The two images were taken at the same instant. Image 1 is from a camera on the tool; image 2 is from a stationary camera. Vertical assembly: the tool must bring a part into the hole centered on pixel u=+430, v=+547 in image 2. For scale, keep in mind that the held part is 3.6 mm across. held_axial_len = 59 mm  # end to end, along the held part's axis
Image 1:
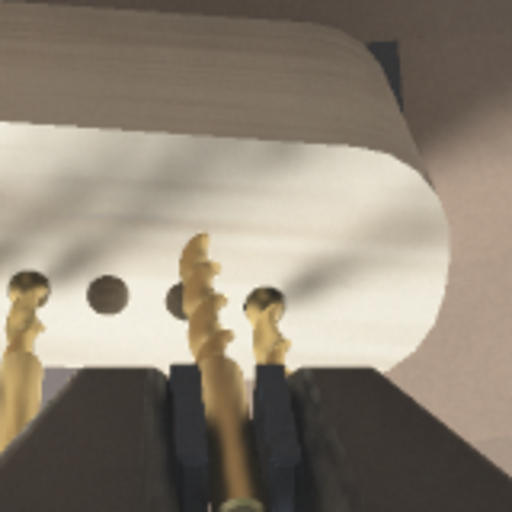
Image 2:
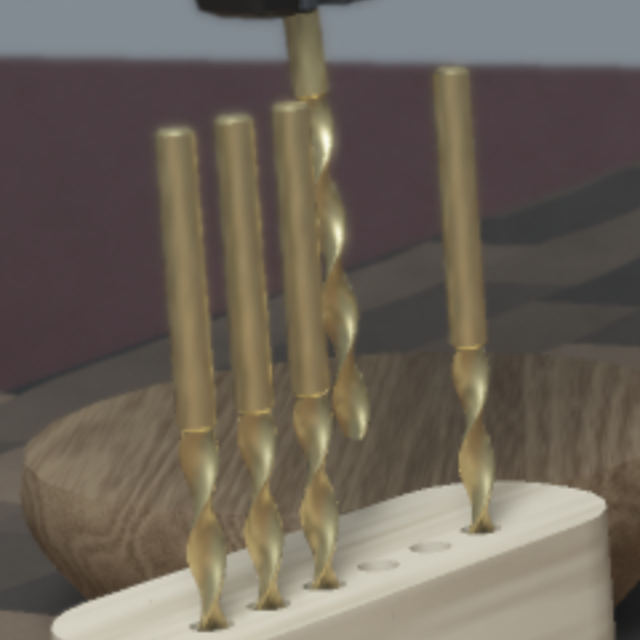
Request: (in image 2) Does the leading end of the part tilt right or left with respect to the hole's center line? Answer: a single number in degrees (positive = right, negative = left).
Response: 3
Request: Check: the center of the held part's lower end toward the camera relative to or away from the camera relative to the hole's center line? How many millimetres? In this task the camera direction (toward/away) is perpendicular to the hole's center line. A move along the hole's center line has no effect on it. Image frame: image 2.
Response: 6 mm away
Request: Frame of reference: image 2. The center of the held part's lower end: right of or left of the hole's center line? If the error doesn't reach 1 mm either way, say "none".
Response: Left
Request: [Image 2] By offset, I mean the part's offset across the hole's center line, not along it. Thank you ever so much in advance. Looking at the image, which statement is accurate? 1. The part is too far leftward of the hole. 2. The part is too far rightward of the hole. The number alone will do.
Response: 1
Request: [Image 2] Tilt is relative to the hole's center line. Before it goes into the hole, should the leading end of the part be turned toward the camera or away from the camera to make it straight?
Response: away
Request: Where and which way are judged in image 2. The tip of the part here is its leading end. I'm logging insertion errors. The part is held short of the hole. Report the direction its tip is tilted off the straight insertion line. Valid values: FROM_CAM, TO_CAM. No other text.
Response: TO_CAM
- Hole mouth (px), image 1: (186, 300)
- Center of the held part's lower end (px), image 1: (197, 250)
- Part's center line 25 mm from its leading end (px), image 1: (212, 343)
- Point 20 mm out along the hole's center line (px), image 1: (194, 390)
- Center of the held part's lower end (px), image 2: (355, 435)
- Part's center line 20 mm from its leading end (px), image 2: (328, 228)
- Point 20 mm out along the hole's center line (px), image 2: (416, 339)
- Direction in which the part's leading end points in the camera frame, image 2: [0.13, 0.99, 0.08]
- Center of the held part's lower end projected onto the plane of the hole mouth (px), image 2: (362, 536)
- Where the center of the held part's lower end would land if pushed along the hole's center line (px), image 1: (193, 212)
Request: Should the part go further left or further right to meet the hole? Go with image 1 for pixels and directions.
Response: left
